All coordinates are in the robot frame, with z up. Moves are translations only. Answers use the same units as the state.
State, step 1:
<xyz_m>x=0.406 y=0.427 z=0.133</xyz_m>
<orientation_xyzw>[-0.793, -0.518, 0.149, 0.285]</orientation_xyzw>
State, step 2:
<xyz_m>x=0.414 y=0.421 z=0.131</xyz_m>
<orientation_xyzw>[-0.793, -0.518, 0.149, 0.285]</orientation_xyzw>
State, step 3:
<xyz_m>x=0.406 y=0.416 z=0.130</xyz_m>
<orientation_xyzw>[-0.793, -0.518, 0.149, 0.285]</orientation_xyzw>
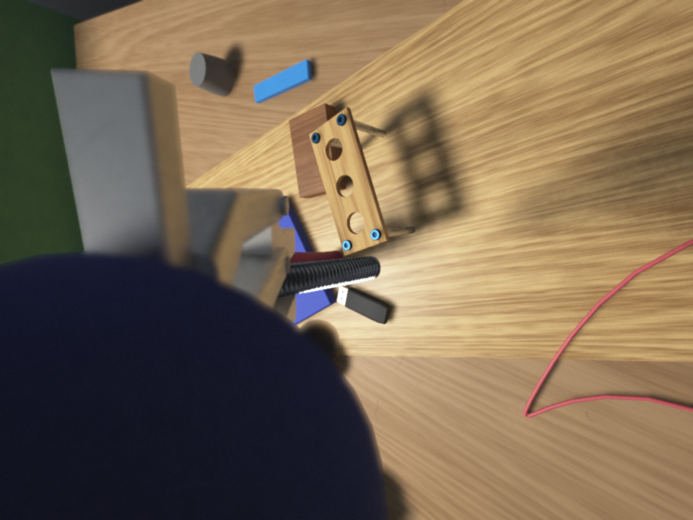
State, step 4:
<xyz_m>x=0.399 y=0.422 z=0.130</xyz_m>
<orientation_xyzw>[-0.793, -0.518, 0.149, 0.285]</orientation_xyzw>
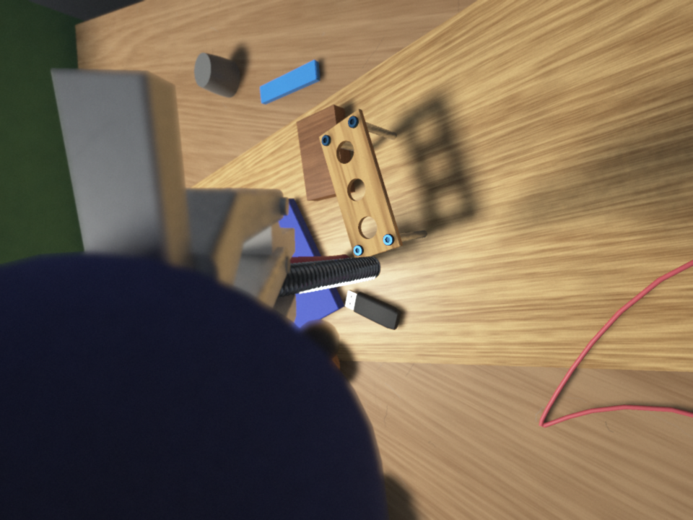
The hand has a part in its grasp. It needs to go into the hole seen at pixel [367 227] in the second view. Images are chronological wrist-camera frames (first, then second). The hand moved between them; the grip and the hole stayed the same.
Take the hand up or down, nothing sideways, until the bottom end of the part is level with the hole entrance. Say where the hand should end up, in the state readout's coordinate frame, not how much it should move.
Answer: x=0.399 y=0.422 z=0.104

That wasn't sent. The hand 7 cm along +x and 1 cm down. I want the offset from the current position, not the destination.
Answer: x=0.070 y=0.000 z=-0.010

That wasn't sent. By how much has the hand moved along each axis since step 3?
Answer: x=-0.007 y=0.006 z=0.000

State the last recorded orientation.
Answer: [-0.793, -0.518, 0.149, 0.285]
